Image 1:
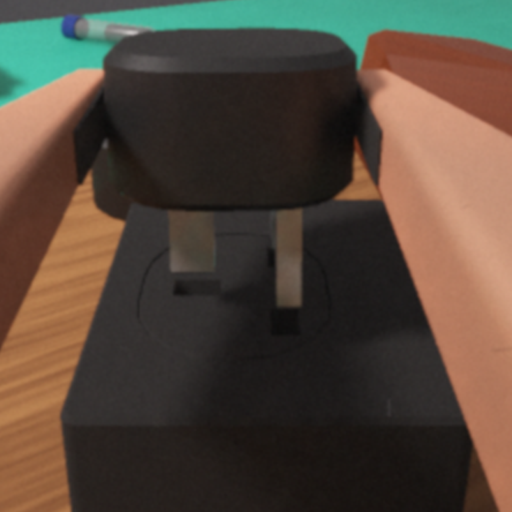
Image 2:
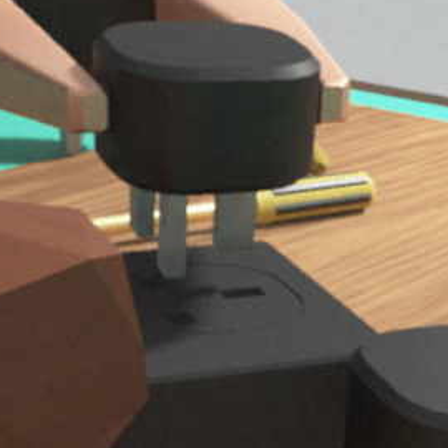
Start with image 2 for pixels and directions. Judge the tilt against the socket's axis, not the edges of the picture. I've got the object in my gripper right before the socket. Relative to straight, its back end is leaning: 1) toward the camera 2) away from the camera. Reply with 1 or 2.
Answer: 1
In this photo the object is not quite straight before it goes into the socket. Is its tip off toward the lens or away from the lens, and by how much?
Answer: Away from the lens, 5°
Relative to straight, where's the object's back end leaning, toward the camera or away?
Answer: It's leaning toward the camera.
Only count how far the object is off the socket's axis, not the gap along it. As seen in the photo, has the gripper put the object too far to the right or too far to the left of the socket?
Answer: It has put it too far to the left.
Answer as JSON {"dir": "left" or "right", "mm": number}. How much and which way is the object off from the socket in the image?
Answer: {"dir": "left", "mm": 2.0}
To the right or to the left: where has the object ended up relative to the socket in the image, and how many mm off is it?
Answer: To the left, 2.0 mm
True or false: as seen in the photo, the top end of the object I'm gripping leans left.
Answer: False
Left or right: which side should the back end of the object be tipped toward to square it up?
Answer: Left
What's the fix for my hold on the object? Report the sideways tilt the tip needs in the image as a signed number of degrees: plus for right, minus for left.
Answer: 2°
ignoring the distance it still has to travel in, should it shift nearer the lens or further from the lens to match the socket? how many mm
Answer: nearer the lens, 6.2 mm
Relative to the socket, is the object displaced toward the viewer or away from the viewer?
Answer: Away from the viewer
